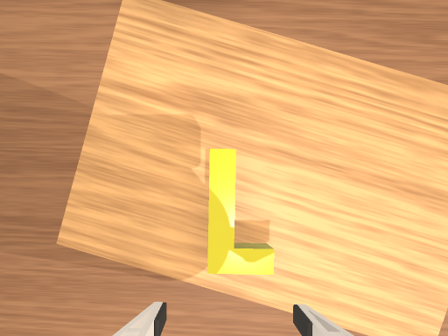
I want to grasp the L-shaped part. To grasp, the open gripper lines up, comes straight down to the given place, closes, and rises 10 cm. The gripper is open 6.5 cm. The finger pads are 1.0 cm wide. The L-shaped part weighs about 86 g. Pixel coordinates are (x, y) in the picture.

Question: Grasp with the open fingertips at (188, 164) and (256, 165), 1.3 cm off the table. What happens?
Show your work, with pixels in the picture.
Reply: Way in: clear.
The fingers overlap it by 1.5 cm from their tips.
Width at the pads: 2.2 cm
Once gripped, the pads press on it head-on.
Weight: about 86 g
Center of mass: (228, 222), 5.5 cm horizontally from the middle of where it's gripped
The pads can hold that.
Answer: It's held firmly, and lifts cleanly.
